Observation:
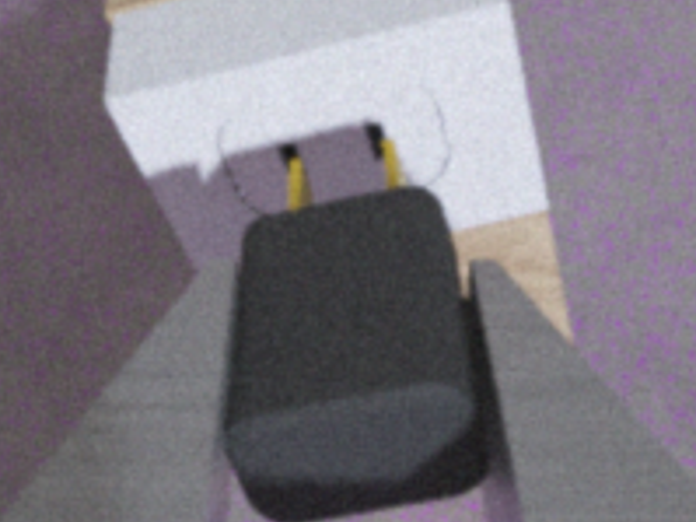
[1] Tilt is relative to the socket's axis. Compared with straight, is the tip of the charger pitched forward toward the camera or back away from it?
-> The tip is pitched back away from the camera.

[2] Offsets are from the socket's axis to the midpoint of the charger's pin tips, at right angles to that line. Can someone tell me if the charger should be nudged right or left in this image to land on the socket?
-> It should be nudged left.

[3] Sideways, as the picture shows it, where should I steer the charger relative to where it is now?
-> Further left

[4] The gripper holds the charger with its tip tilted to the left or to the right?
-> The tip is tilted to the right.

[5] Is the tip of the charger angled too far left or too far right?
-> Too far right

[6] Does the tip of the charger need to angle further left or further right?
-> Further left

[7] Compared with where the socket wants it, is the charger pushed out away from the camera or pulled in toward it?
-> Pulled in

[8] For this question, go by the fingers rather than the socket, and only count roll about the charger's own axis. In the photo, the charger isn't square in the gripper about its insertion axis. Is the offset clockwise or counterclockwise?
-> Counterclockwise
